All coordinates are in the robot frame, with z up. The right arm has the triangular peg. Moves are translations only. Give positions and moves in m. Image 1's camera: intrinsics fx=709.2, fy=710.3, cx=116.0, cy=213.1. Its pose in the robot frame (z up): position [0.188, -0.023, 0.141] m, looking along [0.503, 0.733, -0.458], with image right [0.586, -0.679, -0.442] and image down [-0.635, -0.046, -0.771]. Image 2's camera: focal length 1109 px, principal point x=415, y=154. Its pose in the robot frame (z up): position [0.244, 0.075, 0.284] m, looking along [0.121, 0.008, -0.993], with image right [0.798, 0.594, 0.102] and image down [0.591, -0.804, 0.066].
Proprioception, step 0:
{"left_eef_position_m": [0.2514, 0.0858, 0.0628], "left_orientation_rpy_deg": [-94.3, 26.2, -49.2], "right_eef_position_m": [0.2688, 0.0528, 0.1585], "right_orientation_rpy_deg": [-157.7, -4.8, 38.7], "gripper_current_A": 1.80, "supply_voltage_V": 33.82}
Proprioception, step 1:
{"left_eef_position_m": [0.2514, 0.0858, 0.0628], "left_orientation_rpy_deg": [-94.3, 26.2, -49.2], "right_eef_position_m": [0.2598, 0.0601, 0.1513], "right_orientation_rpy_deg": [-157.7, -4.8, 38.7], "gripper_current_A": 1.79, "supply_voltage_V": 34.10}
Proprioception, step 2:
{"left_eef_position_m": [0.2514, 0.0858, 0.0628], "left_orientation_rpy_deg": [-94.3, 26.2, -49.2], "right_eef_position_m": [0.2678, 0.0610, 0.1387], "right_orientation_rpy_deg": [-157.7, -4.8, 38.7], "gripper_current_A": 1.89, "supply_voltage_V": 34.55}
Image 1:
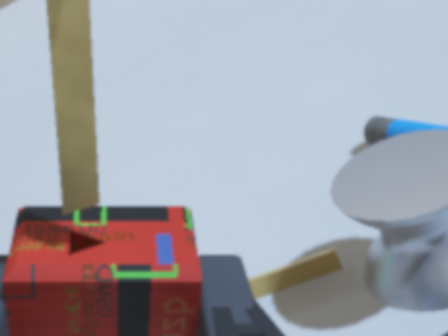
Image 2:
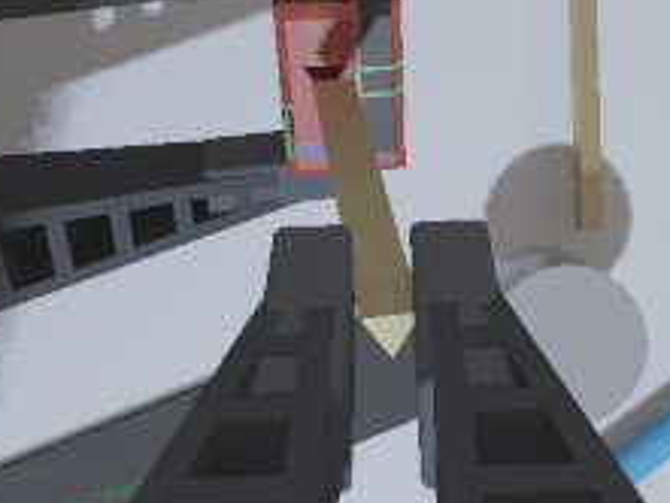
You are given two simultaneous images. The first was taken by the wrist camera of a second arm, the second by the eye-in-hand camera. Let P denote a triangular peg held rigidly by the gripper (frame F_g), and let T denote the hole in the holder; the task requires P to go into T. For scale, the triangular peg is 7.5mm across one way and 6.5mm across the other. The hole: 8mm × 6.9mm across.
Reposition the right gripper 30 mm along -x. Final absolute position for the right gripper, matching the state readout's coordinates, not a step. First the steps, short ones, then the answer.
Now at [0.2678, 0.0610, 0.1387]
Move by [-0.0300, 0.0000, 0.0000]
x: 0.2678 - 0.0300 = 0.2378
y: 0.0610 + 0.0000 = 0.0610
z: 0.1387 + 0.0000 = 0.1387
=> [0.2378, 0.0610, 0.1387]

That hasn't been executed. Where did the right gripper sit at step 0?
[0.2688, 0.0528, 0.1585]
